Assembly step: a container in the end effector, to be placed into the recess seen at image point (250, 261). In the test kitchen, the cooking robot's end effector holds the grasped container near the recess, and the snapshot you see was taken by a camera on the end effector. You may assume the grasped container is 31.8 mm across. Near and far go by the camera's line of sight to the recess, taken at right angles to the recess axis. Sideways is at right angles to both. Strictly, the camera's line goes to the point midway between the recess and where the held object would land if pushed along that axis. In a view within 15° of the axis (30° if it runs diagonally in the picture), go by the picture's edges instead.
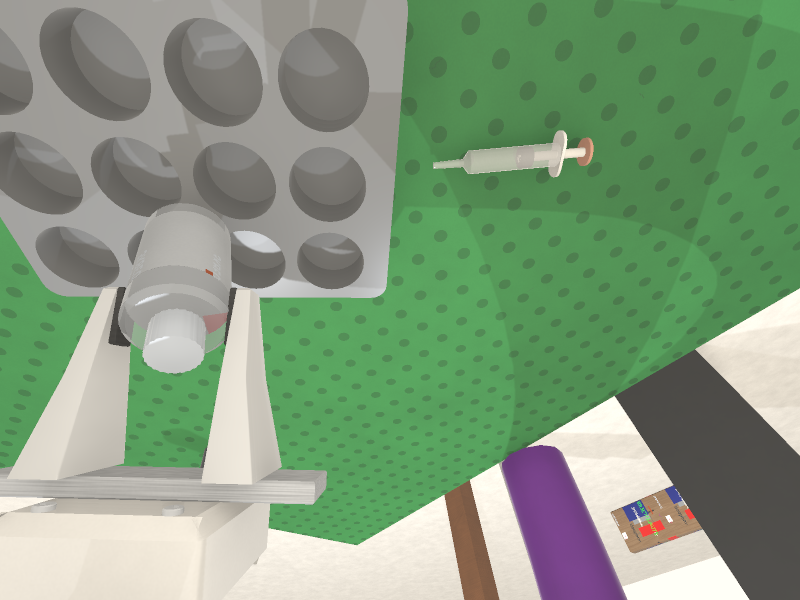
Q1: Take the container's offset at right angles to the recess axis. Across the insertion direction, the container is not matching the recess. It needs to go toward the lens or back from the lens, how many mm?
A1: Back from the lens, 7 mm.

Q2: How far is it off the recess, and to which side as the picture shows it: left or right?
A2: 27 mm to the left

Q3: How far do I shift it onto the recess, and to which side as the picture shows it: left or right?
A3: 27 mm to the right

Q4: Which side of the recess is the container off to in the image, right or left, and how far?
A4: Left, 27 mm

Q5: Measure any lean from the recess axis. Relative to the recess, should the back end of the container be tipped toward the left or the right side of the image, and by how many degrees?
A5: Toward the left side, 12 degrees
